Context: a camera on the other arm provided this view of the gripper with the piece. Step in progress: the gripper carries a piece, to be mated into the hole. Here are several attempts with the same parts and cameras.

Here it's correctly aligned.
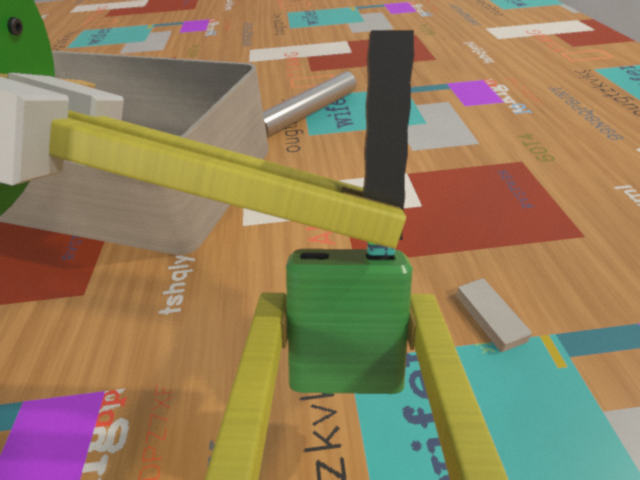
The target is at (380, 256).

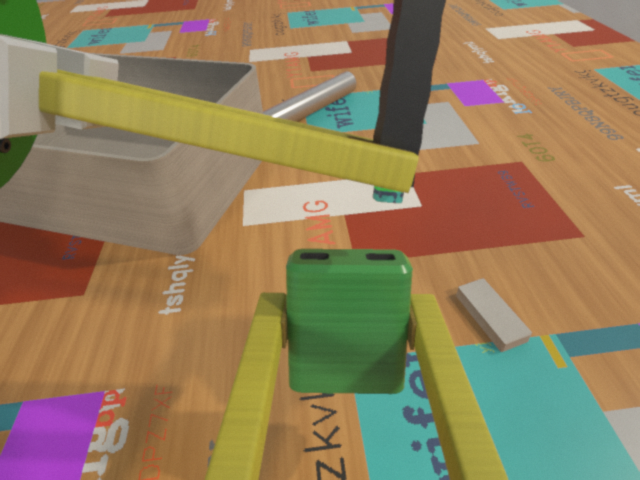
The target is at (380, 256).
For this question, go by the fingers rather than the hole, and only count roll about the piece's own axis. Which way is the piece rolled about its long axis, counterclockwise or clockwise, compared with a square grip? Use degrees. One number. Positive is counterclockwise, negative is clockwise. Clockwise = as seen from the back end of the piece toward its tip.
+10

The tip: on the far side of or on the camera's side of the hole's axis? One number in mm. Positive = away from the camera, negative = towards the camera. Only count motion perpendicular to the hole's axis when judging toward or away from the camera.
-1.4
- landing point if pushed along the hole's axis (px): (384, 258)

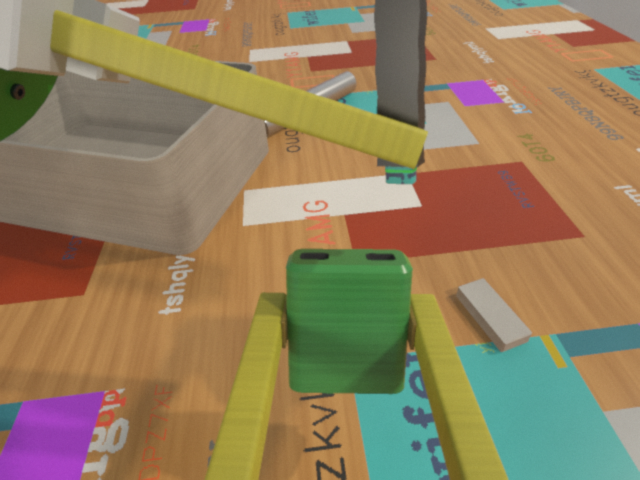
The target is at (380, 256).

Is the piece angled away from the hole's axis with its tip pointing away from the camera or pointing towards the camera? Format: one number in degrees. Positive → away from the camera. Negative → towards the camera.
+2

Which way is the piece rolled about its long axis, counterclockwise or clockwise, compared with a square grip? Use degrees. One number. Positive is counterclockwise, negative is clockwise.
-22

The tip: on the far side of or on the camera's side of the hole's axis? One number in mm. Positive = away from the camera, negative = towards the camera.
-0.8
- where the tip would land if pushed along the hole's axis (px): (396, 258)

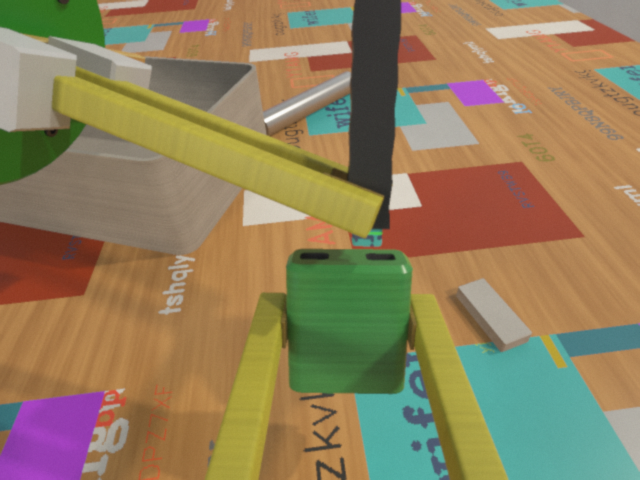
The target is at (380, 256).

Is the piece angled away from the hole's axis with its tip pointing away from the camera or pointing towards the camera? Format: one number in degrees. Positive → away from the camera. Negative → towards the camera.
-3

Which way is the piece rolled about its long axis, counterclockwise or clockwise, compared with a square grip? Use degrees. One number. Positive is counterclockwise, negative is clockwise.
+15

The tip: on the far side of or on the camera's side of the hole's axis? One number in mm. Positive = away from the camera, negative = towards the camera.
-10.0
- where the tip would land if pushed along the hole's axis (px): (365, 268)

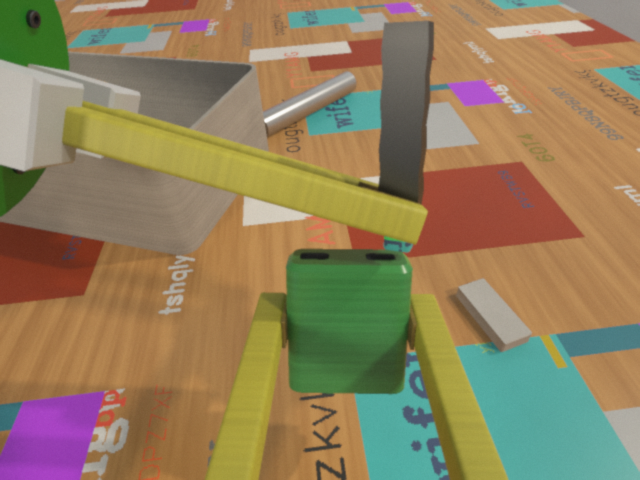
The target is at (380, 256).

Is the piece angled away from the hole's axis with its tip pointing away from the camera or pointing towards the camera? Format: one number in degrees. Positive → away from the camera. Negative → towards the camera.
+6

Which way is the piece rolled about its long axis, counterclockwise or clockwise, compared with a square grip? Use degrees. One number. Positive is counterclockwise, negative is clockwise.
-22
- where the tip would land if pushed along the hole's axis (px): (397, 257)

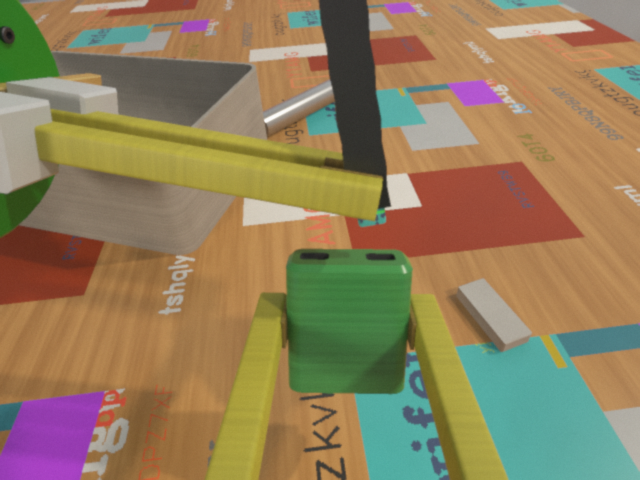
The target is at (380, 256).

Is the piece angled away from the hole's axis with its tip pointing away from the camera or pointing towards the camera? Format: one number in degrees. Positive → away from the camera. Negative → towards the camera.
+7

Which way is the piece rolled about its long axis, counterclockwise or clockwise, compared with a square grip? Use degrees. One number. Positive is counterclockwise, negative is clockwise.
+9

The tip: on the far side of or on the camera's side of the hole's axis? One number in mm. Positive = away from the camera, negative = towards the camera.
-1.3
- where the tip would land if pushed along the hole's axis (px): (370, 257)

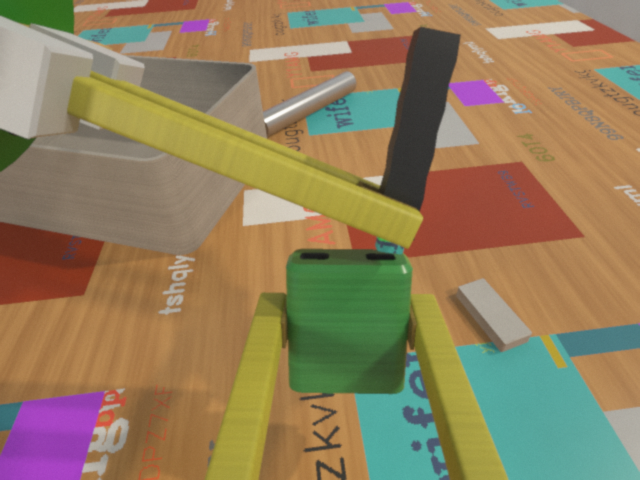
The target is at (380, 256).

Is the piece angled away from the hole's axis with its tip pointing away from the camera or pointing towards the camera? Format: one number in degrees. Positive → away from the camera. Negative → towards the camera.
-2

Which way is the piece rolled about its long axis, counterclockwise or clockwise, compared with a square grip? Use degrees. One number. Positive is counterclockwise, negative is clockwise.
+4

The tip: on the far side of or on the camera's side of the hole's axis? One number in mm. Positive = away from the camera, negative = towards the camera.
-0.1
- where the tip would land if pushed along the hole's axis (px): (388, 257)
